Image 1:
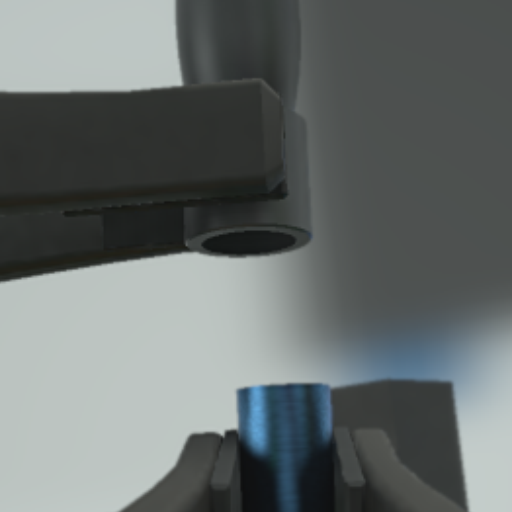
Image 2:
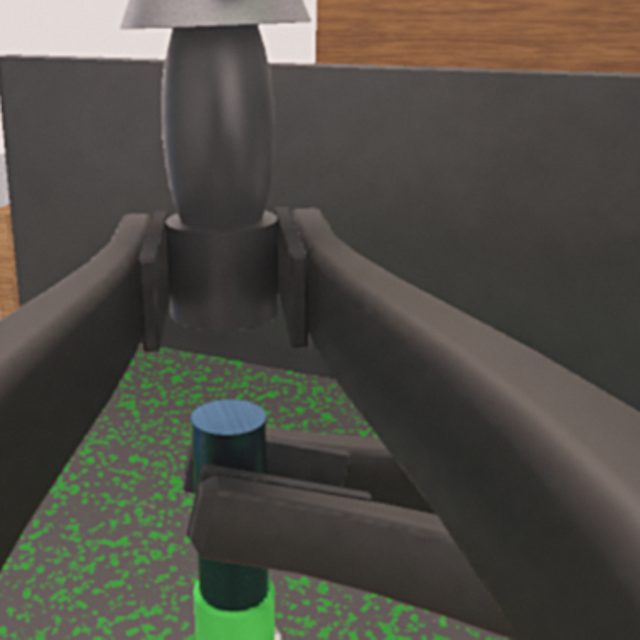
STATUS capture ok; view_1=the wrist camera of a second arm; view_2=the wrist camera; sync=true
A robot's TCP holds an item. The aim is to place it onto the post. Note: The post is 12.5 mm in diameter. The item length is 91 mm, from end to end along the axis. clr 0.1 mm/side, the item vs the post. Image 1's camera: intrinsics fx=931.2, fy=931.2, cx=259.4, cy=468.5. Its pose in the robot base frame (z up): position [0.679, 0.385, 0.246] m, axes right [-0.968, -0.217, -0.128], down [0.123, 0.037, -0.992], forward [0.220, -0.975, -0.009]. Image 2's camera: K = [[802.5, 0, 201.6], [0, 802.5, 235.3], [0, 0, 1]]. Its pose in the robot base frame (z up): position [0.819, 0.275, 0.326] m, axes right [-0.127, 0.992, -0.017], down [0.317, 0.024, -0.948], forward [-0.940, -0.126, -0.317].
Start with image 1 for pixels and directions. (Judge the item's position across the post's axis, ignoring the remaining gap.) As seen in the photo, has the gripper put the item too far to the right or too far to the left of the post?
It has put it too far to the left.
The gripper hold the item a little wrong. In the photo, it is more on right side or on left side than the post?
Left side
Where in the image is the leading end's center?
(249, 243)
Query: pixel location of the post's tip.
(282, 388)
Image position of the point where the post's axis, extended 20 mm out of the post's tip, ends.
(275, 237)
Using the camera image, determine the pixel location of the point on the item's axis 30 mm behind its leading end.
(237, 18)
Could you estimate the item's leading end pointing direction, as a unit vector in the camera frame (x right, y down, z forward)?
[0.05, 1.00, 0.00]
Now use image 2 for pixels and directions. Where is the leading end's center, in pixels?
(224, 313)
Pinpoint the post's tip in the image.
(228, 416)
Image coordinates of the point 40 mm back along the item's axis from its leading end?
(216, 52)
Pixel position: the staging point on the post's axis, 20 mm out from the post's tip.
(224, 302)
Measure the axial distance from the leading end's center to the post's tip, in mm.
19.5 mm
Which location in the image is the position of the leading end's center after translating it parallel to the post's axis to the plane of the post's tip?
(228, 426)
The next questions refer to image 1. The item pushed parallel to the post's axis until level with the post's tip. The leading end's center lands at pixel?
(256, 389)
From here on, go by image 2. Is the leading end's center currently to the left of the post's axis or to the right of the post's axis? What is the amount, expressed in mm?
Left, 0.1 mm
